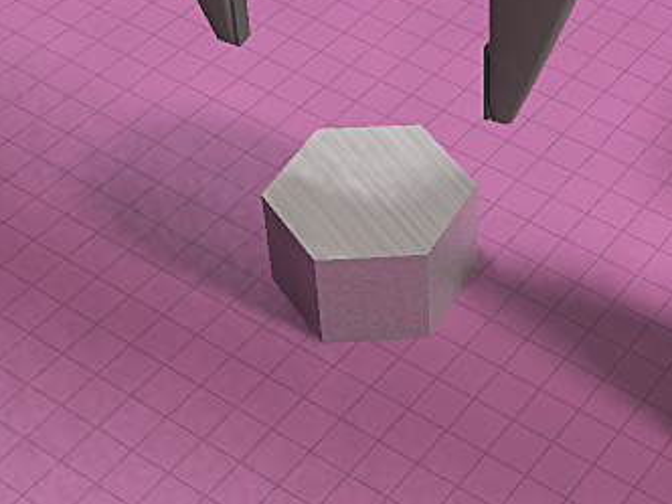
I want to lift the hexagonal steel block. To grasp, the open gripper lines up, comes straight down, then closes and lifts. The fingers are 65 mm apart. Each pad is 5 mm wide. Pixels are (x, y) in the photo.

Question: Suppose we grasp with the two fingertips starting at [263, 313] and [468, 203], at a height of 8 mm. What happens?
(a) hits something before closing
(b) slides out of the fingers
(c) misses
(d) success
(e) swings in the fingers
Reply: d
